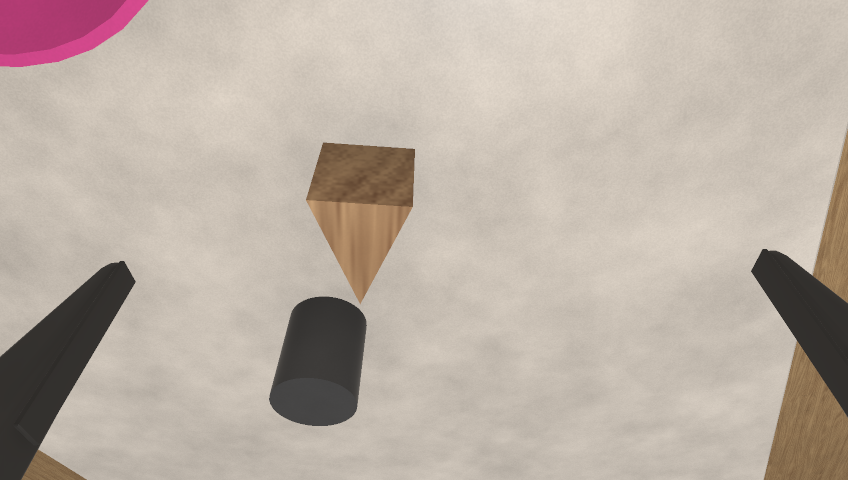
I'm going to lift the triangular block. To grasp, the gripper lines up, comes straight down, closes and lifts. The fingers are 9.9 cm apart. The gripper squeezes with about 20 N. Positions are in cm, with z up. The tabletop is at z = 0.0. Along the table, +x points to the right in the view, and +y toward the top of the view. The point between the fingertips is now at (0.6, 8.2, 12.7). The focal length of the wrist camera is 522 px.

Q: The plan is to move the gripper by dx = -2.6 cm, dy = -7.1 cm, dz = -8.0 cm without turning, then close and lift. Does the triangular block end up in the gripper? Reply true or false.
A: false

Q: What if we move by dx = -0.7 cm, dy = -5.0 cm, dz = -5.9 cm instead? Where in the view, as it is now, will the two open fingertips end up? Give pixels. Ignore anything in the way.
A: (250, 252) and (572, 246)

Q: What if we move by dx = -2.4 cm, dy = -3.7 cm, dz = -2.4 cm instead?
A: (132, 312) and (543, 305)

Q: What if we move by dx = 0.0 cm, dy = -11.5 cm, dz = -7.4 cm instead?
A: (310, 345) and (552, 342)

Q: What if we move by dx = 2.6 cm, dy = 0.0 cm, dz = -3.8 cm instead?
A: (325, 148) and (794, 137)

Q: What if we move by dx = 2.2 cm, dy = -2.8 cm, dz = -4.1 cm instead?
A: (324, 238) and (718, 231)

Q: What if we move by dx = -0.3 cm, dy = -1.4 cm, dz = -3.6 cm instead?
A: (209, 204) and (642, 195)
